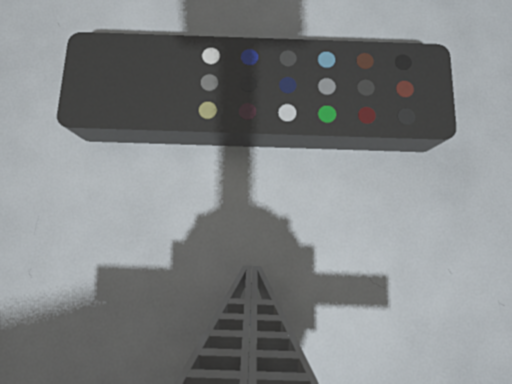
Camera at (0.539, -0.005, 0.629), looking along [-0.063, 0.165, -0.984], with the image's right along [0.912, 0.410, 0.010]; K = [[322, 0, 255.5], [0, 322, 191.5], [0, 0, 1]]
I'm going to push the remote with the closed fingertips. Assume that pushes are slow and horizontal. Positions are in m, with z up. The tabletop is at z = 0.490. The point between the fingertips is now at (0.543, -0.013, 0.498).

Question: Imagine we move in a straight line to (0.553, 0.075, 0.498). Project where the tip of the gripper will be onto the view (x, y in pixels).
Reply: (357, 94)

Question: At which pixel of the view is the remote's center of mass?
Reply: (258, 94)

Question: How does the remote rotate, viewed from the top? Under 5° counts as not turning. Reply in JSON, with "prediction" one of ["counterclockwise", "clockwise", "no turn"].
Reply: {"prediction": "counterclockwise"}
